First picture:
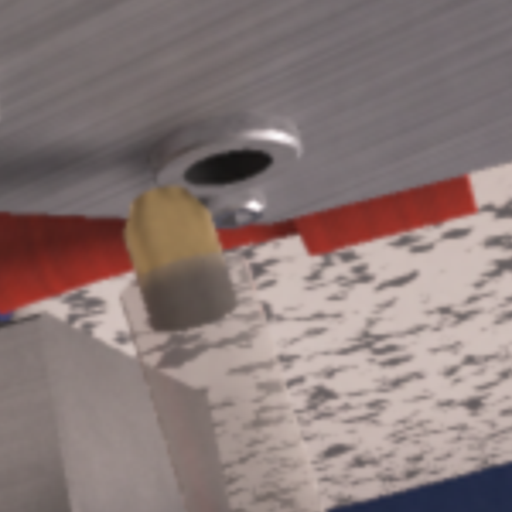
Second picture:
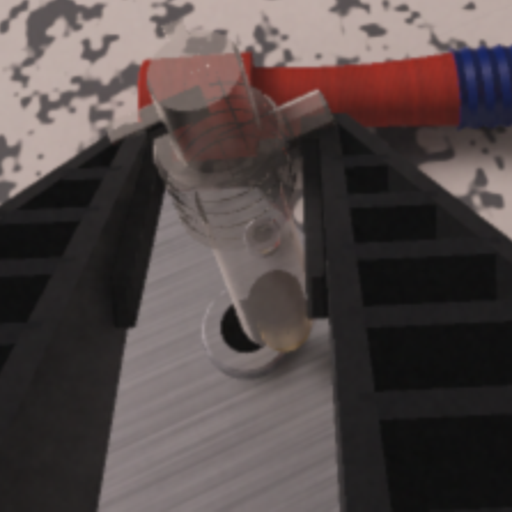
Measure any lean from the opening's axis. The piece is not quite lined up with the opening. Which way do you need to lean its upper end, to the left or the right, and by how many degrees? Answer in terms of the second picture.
To the right, 5°
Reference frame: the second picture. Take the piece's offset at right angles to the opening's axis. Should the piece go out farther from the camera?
Yes
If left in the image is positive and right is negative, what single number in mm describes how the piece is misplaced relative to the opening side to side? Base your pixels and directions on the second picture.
-5.3 mm
